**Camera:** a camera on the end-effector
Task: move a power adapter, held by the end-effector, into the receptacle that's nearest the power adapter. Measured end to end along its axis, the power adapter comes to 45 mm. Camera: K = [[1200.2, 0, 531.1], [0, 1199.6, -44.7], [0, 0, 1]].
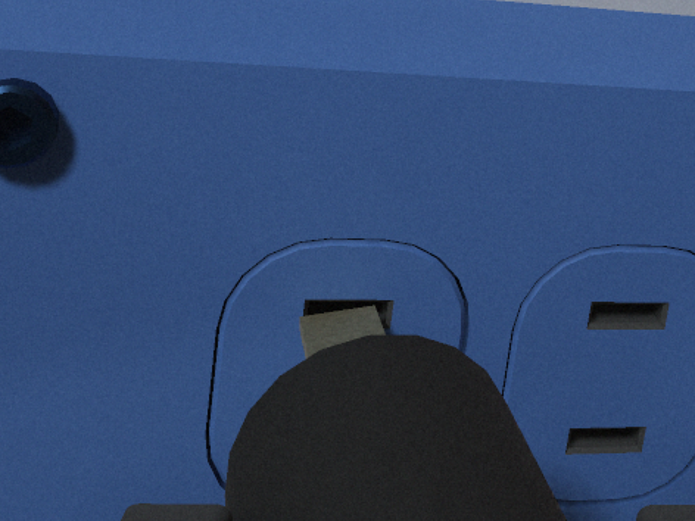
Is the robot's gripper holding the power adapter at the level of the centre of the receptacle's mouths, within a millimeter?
yes
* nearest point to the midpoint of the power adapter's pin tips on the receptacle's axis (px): (340, 386)
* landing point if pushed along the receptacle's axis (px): (339, 381)
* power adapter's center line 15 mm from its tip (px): (368, 491)

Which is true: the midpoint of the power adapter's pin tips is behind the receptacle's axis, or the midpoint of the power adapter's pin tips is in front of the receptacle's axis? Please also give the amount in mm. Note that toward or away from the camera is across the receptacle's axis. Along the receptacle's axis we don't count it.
0.0 mm
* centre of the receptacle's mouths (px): (339, 381)
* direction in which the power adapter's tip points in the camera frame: [-0.29, -0.17, 0.94]
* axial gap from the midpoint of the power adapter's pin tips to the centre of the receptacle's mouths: 0.7 mm

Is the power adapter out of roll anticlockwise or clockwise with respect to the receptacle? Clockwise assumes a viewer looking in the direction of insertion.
anticlockwise

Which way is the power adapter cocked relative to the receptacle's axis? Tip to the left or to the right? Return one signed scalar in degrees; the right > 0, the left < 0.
-3

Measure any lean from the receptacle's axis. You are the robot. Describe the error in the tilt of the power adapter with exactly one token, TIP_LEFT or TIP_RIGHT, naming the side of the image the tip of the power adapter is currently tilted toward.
TIP_LEFT
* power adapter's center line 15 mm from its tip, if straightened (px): (360, 504)

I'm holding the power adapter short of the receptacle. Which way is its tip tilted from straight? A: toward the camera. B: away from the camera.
B

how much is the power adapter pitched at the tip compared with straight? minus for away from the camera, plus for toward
-3°
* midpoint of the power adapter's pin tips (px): (340, 386)
